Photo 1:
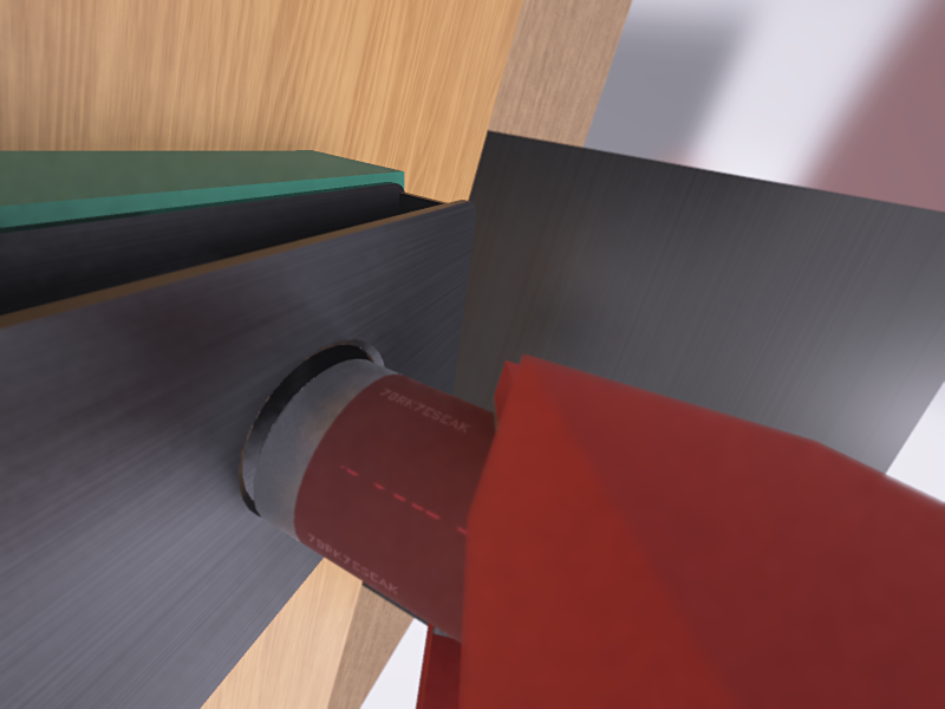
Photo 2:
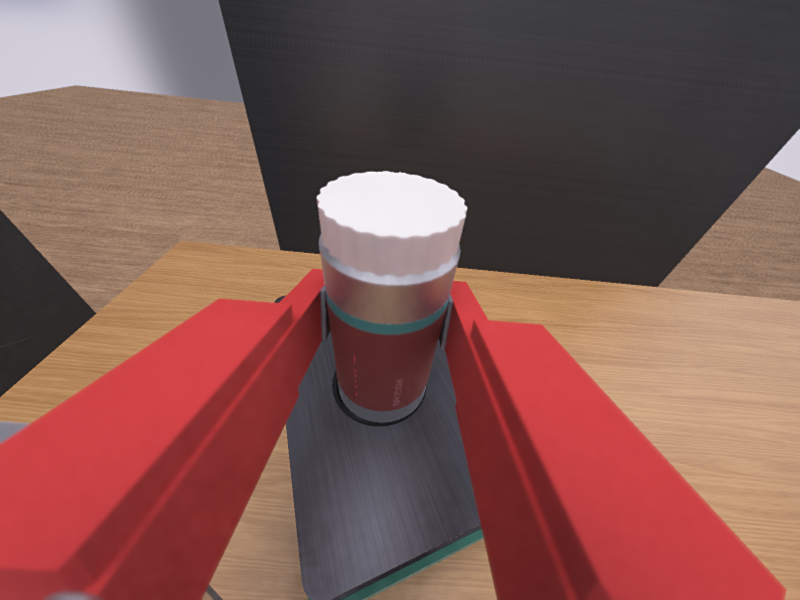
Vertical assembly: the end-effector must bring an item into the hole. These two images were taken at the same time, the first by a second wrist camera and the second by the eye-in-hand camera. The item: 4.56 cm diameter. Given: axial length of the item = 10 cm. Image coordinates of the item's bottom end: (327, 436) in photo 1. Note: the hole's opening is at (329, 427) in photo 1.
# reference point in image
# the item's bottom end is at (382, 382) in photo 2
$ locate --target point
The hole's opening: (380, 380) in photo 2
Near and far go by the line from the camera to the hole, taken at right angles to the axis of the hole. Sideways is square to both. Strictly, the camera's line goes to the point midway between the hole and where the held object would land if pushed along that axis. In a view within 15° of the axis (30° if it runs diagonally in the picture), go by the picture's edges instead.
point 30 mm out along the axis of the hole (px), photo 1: (423, 473)
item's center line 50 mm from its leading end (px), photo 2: (386, 316)
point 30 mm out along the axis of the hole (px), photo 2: (381, 345)
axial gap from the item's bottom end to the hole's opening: 1.7 mm
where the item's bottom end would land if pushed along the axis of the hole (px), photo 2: (382, 383)
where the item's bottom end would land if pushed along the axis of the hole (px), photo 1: (322, 434)

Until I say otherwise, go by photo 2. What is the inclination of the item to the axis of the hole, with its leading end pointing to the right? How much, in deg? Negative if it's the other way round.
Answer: 0

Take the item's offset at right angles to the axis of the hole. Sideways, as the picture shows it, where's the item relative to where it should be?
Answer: Too far right

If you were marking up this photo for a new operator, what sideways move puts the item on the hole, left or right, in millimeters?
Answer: Left, 1.3 mm

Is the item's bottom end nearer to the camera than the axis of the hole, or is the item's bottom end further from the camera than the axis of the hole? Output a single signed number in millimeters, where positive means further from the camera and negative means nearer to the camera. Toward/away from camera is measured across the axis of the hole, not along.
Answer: -2.1

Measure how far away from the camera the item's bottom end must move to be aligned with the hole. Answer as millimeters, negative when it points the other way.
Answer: 2.1

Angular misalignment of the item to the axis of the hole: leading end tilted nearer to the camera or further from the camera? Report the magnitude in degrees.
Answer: 0 degrees
